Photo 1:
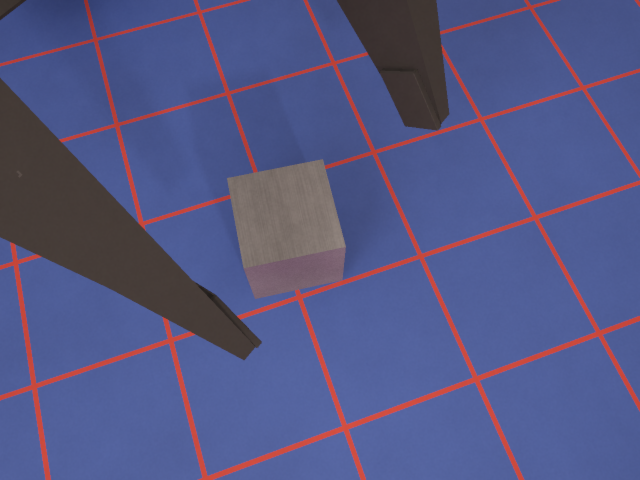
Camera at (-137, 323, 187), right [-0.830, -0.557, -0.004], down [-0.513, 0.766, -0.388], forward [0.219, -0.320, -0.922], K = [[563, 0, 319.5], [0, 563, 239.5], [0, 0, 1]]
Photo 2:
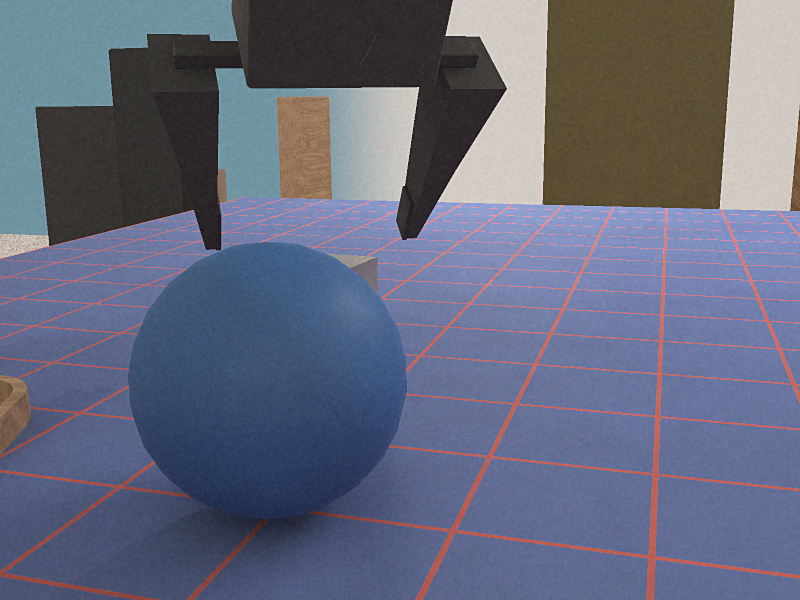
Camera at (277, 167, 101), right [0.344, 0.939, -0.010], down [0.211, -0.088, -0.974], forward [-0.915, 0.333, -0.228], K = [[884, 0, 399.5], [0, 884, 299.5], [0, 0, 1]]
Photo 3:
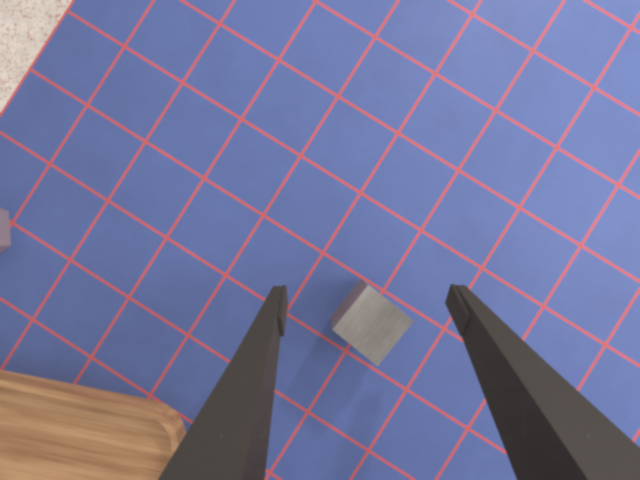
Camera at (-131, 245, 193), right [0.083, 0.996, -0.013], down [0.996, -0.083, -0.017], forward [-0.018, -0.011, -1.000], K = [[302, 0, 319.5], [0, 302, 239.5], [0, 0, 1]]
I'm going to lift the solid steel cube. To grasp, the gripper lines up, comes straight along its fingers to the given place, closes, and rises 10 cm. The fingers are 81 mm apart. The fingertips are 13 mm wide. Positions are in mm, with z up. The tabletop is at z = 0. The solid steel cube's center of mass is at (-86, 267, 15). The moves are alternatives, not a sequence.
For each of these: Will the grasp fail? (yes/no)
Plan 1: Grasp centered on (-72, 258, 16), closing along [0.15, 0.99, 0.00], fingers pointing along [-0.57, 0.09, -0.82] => yes
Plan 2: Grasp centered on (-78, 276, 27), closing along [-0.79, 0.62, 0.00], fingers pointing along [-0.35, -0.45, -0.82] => no
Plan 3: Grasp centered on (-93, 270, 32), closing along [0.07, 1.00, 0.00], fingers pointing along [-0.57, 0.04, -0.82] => yes
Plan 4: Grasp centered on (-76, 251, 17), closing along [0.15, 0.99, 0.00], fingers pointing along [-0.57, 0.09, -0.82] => yes
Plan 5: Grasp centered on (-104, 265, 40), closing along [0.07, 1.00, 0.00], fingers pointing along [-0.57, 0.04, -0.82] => yes
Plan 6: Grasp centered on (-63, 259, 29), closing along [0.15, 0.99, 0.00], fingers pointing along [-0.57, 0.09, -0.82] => yes
